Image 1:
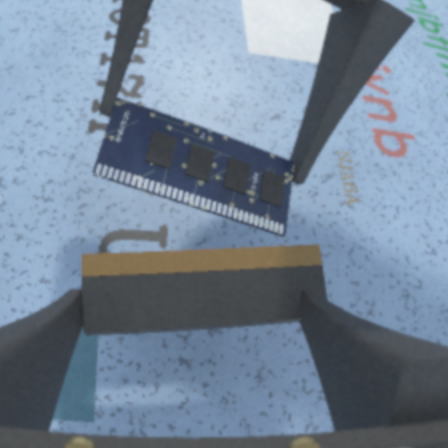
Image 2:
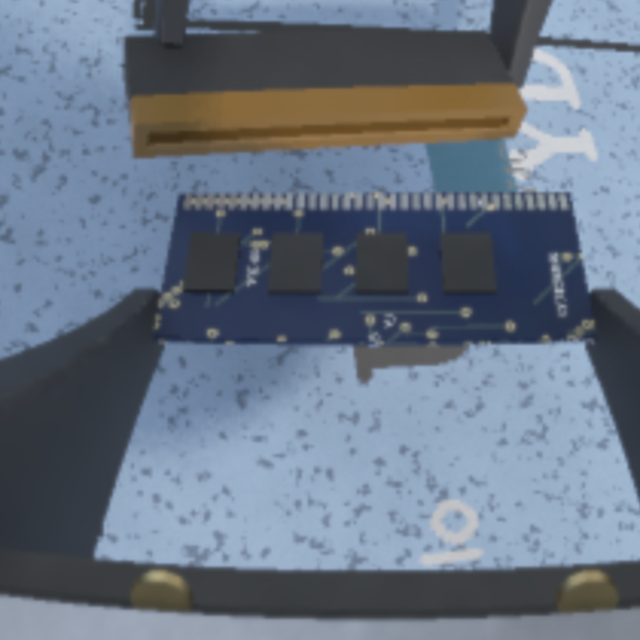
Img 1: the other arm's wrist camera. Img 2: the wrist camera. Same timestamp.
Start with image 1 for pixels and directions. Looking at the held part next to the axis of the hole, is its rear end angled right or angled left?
Right

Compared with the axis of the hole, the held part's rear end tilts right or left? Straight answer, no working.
Right

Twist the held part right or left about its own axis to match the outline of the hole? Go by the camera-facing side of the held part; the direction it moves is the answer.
Left

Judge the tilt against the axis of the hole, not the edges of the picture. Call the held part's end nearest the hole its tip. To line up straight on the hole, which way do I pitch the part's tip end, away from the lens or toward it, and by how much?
Away from the lens, 2.6°

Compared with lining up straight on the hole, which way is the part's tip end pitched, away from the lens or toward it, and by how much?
Toward the lens, 2.6°
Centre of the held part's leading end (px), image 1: (193, 206)
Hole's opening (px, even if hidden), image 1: (203, 253)
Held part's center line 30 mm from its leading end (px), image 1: (209, 131)
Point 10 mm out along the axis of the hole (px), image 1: (200, 223)
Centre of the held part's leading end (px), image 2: (374, 195)
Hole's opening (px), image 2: (340, 131)
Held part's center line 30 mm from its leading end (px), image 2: (374, 340)
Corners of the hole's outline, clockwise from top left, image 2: (151, 135), (510, 119), (505, 128), (151, 146)
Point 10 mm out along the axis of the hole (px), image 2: (354, 171)
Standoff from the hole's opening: 16.0 mm
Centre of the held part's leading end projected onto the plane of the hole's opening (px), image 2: (351, 130)
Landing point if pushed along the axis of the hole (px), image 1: (196, 253)

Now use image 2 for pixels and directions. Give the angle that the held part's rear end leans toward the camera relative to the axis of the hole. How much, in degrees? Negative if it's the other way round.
+6.6

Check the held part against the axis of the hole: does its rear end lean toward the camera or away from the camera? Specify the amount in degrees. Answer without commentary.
Toward, 6.6 deg
